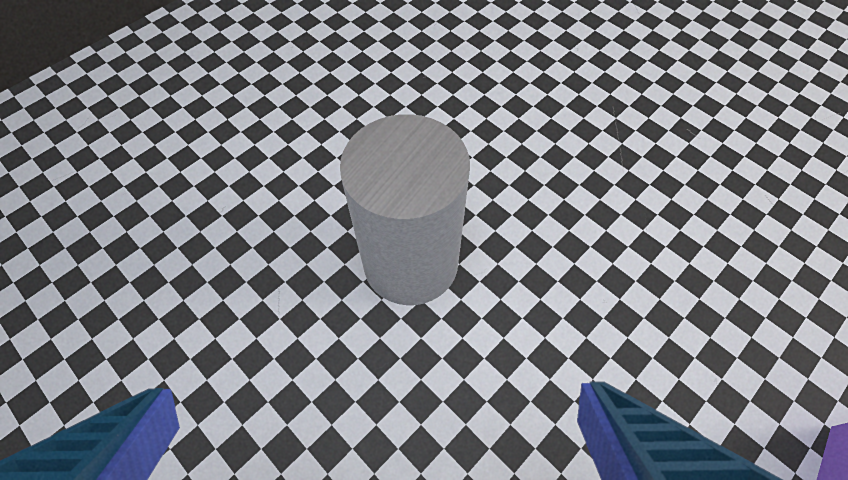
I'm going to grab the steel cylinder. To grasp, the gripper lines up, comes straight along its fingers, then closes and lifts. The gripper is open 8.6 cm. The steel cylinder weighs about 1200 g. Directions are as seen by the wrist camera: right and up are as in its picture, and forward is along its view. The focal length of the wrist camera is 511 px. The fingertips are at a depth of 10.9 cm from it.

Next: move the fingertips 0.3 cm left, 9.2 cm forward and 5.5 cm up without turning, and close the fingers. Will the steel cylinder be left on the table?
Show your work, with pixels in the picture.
Open fingertips: [282, 190] and [500, 187]
Their height above the table: 6.8 cm
Way in: clear.
The fingers overlap it by 2.6 cm from their tips.
Width at the pads: 4.8 cm
Once gripped, the pads press on it head-on.
Weight: about 1200 g
Center of mass: [408, 219]
The pads can hold that.
Answer: No
